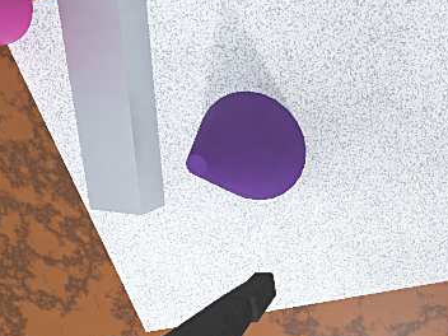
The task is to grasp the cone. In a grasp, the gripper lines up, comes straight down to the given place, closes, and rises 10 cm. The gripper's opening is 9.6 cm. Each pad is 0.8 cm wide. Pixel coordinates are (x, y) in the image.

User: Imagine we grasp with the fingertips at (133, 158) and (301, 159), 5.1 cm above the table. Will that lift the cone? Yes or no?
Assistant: Yes
